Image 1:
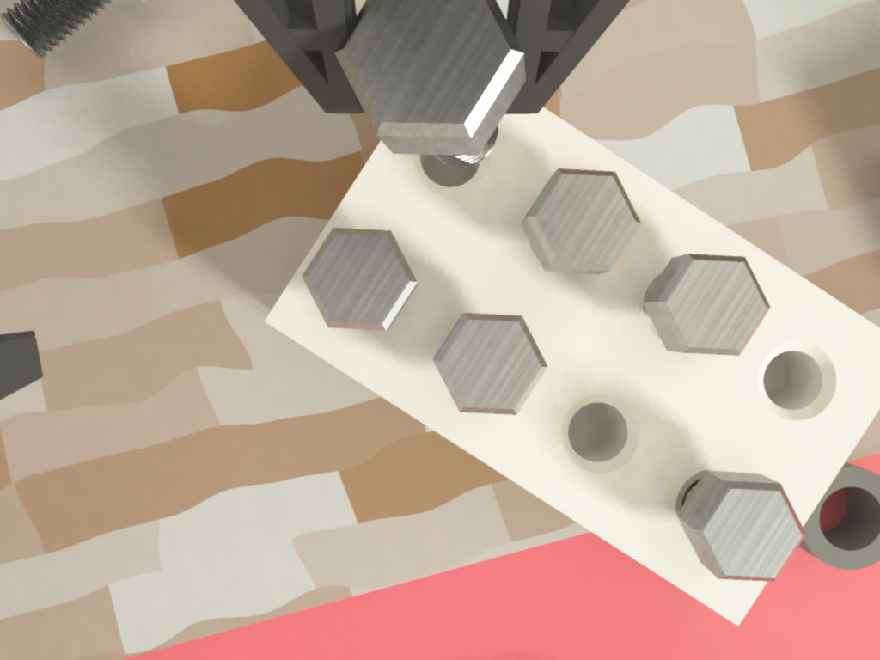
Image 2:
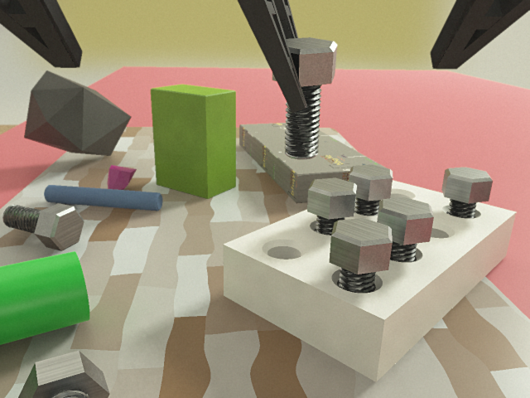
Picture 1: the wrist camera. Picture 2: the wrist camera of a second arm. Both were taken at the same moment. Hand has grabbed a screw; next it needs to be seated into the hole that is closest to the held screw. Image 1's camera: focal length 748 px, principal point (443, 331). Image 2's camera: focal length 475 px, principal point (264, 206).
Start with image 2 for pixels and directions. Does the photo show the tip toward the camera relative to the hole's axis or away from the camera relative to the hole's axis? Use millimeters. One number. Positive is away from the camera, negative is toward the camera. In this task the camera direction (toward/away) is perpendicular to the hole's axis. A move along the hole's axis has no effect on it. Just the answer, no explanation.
0
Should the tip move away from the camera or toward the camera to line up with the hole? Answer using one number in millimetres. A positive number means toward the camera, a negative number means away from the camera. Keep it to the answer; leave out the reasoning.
0
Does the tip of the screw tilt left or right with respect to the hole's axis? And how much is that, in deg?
Right, 0.9 degrees
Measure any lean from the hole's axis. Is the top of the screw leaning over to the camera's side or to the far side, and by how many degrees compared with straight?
To the camera's side, 8.4 degrees.
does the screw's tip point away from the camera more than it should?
yes
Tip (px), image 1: (461, 131)
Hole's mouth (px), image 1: (450, 154)
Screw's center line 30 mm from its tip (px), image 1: (435, 70)
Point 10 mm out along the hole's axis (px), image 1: (451, 143)
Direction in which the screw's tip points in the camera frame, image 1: [0.13, -0.02, 0.99]
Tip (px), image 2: (301, 153)
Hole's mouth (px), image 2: (284, 248)
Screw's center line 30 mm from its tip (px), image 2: (304, 66)
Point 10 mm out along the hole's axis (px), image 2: (285, 224)
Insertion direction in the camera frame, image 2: [-0.02, 0.93, 0.37]
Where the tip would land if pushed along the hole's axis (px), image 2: (296, 249)
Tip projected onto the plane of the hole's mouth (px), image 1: (454, 175)
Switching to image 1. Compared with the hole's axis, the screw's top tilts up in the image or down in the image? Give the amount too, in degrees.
0.0 degrees
